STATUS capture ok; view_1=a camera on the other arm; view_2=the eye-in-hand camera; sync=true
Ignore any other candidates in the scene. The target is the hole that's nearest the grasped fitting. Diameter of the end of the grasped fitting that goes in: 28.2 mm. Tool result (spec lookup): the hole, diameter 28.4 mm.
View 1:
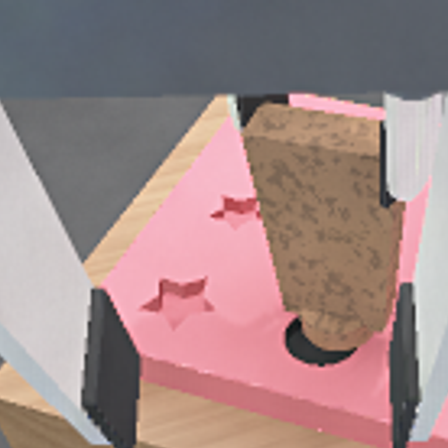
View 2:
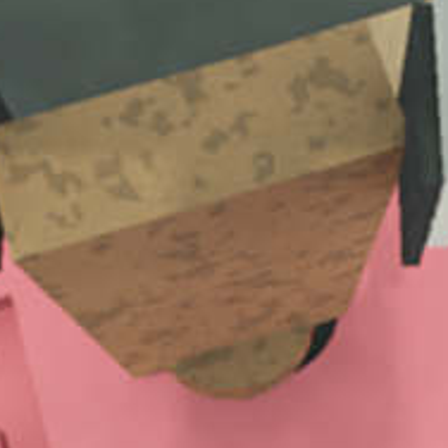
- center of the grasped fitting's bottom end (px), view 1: [340, 323]
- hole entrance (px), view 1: [321, 337]
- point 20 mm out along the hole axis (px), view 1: [320, 297]
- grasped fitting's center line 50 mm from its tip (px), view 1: [332, 214]
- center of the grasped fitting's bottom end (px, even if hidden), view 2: [232, 322]
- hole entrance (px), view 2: [261, 302]
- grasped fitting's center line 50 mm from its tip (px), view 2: [213, 226]
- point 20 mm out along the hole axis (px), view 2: [254, 273]
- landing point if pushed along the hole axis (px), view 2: [235, 330]
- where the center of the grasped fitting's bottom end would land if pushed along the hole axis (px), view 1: [340, 334]
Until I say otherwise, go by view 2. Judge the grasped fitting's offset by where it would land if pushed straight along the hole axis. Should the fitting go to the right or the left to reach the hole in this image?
The right
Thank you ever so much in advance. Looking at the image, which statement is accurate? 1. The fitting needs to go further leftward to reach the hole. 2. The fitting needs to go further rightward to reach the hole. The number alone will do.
2
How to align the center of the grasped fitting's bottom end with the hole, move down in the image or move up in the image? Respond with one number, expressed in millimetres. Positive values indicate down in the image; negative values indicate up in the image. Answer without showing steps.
-5.0
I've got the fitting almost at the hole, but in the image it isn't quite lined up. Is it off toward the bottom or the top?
bottom
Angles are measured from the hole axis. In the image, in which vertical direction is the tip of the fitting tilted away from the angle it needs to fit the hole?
Down
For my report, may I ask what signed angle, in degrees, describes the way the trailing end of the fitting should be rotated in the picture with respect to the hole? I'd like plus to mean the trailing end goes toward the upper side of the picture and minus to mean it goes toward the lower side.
-3°
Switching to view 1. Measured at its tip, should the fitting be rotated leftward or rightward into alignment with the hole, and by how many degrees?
Leftward, 3°
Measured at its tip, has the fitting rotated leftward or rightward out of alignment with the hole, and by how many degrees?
Rightward, 3°
